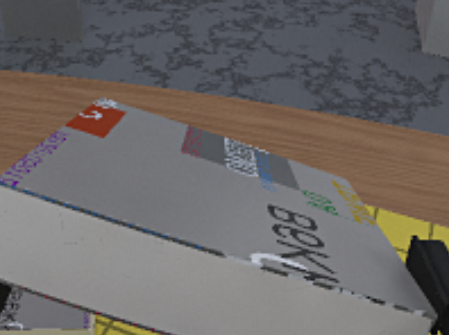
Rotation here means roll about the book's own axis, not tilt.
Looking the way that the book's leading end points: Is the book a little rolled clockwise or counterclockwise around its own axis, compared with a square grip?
clockwise

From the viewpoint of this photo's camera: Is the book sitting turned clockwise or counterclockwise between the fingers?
clockwise
